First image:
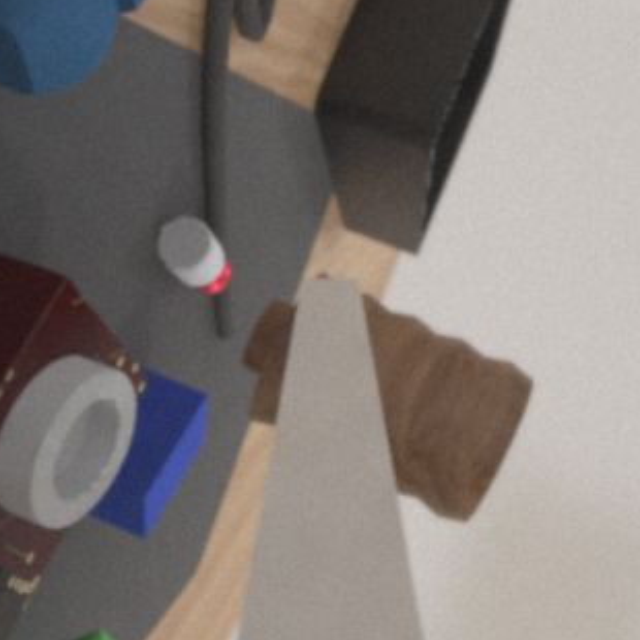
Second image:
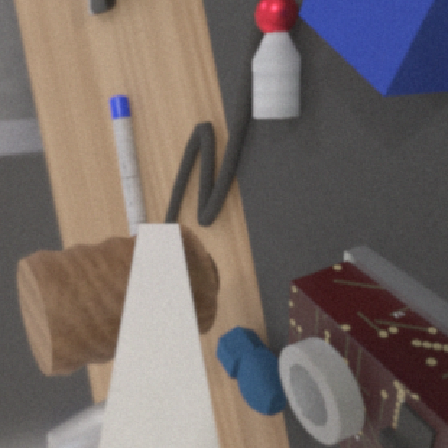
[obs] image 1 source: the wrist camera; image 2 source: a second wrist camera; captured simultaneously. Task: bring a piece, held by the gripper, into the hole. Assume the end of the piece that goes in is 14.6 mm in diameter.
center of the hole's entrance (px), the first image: (89, 449)
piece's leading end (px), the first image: (260, 332)
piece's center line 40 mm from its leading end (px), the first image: (453, 428)
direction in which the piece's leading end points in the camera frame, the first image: [-0.89, -0.43, 0.15]
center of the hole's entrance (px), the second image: (306, 395)
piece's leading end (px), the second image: (206, 274)
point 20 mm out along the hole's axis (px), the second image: (236, 425)
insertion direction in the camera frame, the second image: [0.92, -0.29, 0.27]
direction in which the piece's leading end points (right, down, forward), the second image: [0.89, -0.19, 0.41]
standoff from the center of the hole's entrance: 9 mm
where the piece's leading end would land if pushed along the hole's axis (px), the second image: (236, 264)
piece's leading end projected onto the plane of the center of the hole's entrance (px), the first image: (216, 317)
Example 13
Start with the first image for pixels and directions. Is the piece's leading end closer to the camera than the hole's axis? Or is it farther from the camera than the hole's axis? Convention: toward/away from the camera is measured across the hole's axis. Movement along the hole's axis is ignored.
farther
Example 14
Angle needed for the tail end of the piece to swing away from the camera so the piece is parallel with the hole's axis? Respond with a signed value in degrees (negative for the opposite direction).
-8
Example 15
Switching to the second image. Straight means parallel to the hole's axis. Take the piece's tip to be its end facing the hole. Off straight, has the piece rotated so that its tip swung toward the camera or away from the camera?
Away from the camera
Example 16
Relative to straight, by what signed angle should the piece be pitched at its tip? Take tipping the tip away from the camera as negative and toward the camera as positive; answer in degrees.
+10°
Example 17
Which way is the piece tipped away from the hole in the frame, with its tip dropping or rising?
dropping
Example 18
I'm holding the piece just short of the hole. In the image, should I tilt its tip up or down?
Up
